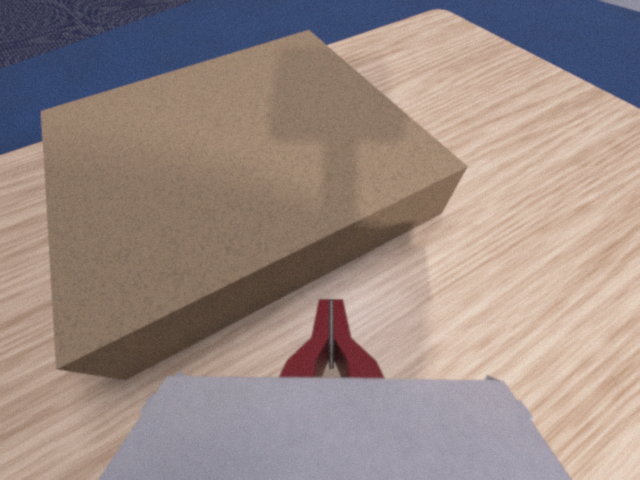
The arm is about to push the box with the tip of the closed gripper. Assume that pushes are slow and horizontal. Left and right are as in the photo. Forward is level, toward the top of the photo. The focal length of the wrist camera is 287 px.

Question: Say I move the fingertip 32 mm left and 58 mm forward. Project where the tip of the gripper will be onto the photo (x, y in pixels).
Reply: (272, 210)

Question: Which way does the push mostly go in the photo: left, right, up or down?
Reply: up

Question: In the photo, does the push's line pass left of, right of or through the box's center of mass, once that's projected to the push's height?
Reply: Through it

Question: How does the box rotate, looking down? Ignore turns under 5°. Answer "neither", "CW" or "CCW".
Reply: neither

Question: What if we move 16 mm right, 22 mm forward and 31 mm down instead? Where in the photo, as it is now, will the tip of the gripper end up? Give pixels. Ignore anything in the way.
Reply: (356, 288)

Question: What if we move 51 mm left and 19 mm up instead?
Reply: (205, 296)

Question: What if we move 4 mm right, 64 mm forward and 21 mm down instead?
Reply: (336, 221)

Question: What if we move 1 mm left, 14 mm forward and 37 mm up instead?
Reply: (328, 242)

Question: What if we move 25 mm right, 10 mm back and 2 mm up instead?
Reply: (389, 329)

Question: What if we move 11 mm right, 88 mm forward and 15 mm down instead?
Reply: (345, 185)
